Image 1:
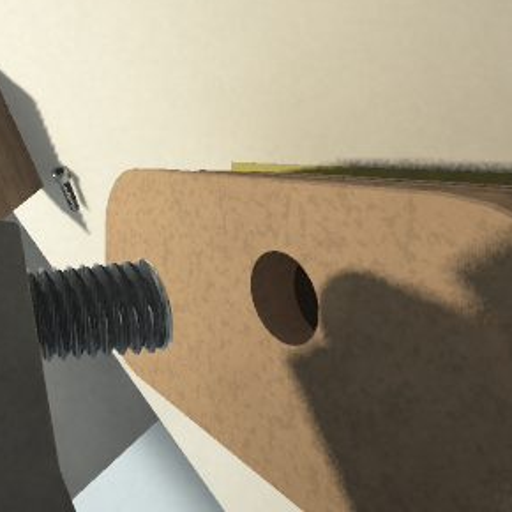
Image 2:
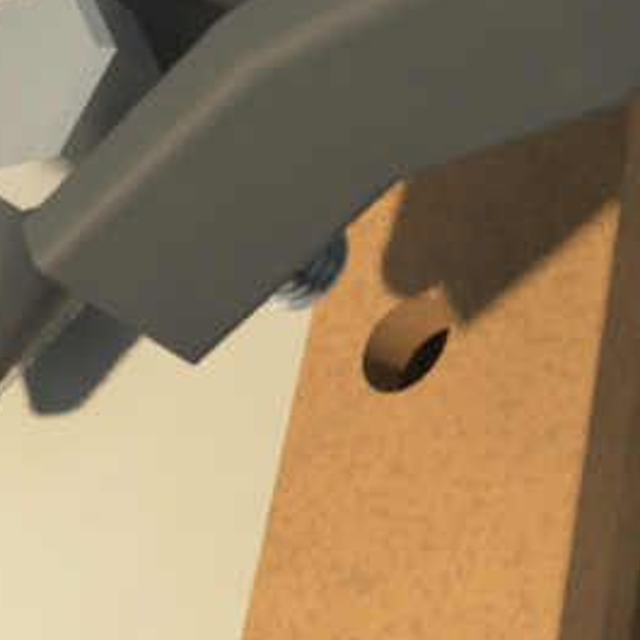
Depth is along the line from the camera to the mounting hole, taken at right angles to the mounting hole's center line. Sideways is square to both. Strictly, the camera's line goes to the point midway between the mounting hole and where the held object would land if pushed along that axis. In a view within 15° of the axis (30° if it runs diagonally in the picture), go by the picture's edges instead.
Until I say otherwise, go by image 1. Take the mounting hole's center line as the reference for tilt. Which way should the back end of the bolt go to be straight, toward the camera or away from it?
Toward the camera, by 10°.

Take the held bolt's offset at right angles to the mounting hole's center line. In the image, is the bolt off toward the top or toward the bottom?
Bottom

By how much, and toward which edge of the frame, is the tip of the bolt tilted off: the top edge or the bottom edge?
5° toward the top edge

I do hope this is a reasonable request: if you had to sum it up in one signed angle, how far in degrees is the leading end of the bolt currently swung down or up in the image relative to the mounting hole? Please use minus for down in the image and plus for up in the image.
+5°

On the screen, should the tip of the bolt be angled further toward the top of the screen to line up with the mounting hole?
No
